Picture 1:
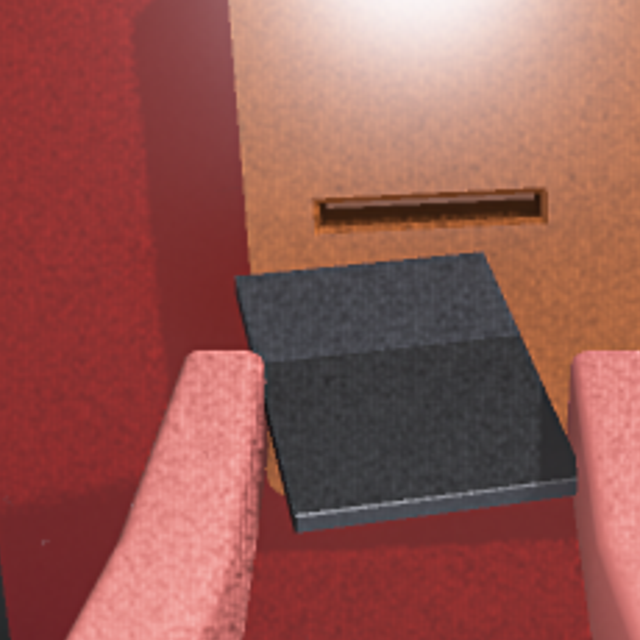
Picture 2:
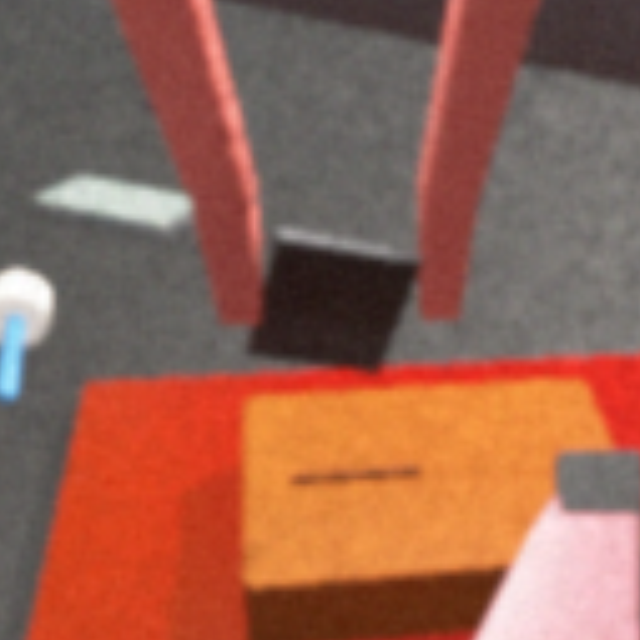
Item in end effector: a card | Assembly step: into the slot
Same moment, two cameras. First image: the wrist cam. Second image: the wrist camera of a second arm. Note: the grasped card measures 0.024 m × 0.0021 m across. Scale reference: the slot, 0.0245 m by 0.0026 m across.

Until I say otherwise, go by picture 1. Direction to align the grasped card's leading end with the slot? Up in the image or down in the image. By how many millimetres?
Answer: Up, 1 mm
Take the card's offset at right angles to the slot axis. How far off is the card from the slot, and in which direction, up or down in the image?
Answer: 1 mm down
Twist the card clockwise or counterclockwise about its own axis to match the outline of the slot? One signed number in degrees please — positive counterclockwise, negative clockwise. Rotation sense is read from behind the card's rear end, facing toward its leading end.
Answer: 3
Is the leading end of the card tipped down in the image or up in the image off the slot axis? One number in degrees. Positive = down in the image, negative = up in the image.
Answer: -24
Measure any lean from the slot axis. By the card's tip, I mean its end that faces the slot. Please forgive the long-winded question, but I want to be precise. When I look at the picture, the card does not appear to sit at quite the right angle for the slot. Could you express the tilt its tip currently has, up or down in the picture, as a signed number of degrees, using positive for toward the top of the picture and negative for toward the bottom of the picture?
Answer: +24°
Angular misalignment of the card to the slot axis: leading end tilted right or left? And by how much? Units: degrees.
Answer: Left, 13 degrees
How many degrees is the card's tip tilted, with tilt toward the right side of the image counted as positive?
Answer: -13°
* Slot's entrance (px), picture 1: x=430, y=211
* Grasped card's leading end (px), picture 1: x=360, y=271
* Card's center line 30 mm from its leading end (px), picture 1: x=436, y=488
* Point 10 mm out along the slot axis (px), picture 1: x=431, y=227
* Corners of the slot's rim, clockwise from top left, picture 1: x=318, y=204, x=541, y=193, x=542, y=217, x=320, y=228
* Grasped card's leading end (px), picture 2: x=313, y=361
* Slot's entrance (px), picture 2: x=355, y=475
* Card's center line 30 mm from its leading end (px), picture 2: x=349, y=253
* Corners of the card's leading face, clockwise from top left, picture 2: x=245, y=346, x=378, y=366, x=378, y=375, x=244, y=355
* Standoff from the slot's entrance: 26 mm
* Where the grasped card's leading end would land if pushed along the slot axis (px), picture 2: x=318, y=480
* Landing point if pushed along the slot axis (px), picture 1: x=368, y=222
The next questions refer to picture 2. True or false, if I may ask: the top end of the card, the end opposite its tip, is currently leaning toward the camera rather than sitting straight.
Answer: True
